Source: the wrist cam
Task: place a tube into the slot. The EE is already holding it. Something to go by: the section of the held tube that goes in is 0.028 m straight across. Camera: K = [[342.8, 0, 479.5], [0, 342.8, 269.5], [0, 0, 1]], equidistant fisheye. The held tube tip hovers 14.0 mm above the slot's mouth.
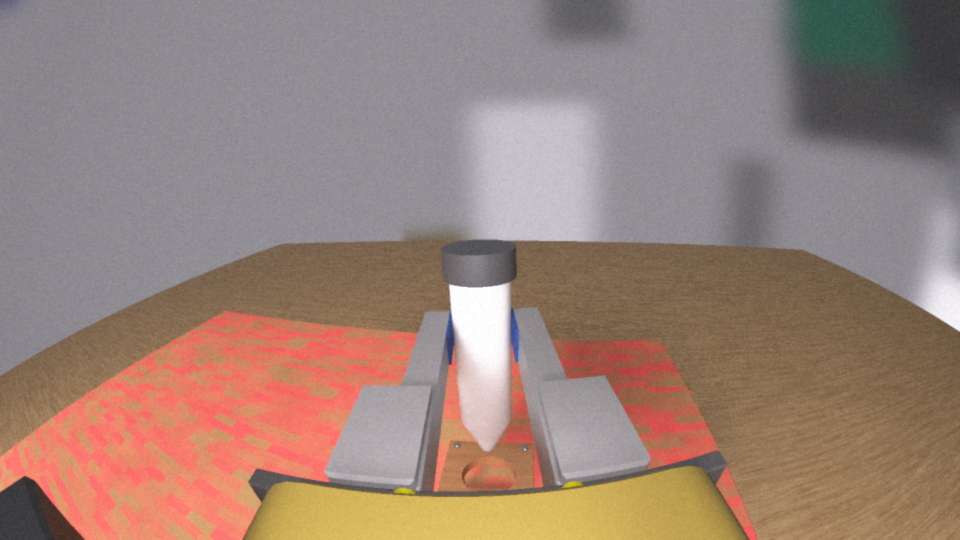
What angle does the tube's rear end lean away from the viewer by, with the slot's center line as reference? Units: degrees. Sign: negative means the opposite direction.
+1
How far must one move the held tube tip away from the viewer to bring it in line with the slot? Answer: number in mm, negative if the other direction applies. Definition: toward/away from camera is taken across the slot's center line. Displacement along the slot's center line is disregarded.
-11
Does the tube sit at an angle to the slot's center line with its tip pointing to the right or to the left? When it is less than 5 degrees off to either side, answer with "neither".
neither
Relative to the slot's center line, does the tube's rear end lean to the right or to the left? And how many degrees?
0 degrees
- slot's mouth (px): (488, 474)
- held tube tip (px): (487, 447)
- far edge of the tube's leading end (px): (487, 443)
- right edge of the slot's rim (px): (515, 473)
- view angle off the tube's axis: 44 degrees
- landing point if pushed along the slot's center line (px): (488, 462)
